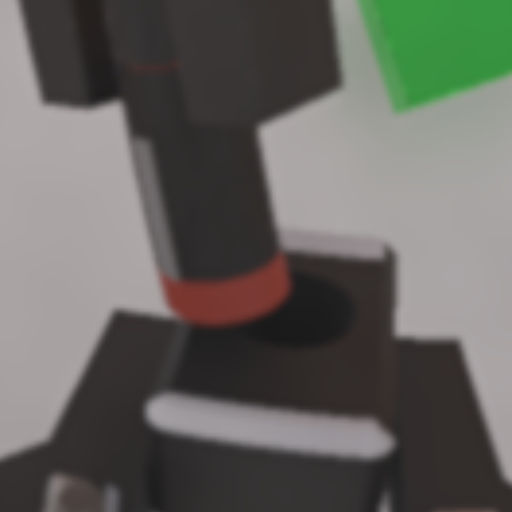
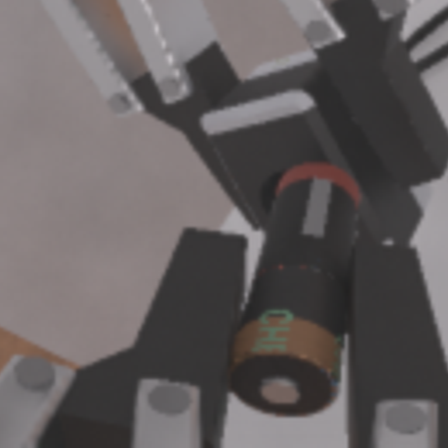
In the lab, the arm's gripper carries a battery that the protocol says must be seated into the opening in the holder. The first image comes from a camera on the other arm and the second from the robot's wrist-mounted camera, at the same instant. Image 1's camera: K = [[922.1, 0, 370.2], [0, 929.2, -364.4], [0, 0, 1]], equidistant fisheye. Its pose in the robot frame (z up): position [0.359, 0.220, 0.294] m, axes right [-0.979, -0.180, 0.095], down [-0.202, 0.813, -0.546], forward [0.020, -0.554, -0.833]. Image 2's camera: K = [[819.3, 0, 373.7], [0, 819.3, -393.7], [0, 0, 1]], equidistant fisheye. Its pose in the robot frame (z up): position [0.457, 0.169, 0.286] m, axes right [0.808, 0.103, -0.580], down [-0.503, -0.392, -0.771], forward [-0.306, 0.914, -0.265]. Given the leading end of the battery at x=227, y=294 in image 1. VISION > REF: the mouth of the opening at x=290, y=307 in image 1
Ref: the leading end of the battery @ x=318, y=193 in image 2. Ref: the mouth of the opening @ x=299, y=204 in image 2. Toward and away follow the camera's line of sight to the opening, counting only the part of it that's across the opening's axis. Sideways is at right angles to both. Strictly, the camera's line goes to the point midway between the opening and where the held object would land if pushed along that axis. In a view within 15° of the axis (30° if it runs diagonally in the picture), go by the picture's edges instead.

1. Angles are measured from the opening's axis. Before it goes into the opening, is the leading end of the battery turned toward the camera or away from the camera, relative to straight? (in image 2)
away
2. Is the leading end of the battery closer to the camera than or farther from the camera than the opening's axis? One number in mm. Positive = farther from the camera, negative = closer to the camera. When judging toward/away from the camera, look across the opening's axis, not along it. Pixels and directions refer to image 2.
-7
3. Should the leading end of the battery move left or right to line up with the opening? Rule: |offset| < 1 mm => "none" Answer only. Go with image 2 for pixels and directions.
Left
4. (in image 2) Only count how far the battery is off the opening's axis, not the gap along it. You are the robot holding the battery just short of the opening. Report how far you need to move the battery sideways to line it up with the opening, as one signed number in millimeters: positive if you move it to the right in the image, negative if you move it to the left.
-2 mm
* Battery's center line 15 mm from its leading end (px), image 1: x=202, y=181
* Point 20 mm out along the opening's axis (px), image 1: x=301, y=170
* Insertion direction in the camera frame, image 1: [-0.09, 0.99, -0.05]
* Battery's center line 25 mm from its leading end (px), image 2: x=302, y=277
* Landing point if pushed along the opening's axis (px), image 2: x=324, y=185
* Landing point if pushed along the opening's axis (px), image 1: x=226, y=313
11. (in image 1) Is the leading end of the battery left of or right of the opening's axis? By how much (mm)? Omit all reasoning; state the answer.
7 mm left
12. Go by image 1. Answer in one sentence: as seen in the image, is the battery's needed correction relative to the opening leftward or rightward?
Its needed correction is rightward.
